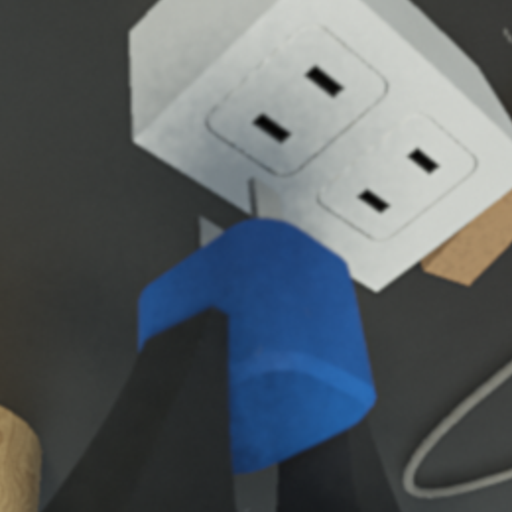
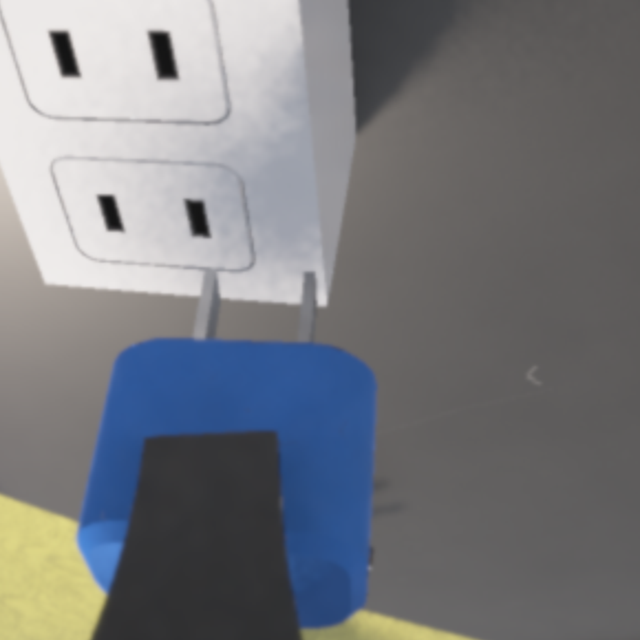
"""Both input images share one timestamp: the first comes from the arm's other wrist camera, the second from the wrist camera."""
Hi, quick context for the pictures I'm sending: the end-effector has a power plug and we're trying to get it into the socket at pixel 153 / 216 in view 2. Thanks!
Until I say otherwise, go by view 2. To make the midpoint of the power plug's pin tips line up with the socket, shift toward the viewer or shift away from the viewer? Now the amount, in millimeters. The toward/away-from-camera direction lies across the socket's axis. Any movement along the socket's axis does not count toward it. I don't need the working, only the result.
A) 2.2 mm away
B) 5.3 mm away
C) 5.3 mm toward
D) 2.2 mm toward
B
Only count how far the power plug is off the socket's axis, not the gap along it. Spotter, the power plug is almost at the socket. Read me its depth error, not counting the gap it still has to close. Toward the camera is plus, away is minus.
+5.3 mm
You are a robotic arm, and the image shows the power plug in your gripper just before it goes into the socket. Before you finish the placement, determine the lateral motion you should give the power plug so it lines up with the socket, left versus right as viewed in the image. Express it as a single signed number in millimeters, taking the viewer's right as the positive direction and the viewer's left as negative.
-16.4 mm
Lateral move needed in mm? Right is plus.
-16.4 mm
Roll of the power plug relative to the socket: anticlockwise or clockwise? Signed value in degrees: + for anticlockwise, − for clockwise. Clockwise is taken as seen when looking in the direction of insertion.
-1.7
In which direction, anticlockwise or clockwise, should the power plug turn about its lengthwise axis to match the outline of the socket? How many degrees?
1.7° anticlockwise
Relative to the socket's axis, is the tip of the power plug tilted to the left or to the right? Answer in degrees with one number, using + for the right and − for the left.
-4.4
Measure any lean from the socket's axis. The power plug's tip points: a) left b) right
a
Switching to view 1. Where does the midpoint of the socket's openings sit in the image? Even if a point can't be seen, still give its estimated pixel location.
[297, 105]
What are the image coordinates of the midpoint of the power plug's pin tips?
[236, 205]
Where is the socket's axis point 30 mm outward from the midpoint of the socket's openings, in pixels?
[335, 226]
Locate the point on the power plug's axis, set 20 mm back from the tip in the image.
[244, 299]
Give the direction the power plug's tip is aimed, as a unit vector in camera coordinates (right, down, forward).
[-0.08, -0.66, 0.75]
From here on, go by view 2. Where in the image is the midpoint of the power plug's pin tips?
[261, 283]
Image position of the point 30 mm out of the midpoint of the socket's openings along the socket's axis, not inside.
[95, 394]
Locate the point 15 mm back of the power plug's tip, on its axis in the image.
[249, 379]
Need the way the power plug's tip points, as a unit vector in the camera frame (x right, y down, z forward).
[0.12, -0.73, 0.67]
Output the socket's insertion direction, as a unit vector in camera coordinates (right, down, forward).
[0.20, -0.73, 0.66]
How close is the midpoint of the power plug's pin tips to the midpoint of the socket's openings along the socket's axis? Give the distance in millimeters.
10.5 mm
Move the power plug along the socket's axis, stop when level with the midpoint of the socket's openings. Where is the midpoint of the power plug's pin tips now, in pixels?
[275, 224]
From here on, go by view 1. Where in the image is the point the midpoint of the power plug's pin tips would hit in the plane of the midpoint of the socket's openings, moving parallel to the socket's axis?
[228, 166]
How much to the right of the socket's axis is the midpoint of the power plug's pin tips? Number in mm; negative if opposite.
-14.3
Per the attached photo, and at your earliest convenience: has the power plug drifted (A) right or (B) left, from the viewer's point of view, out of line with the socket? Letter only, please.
B
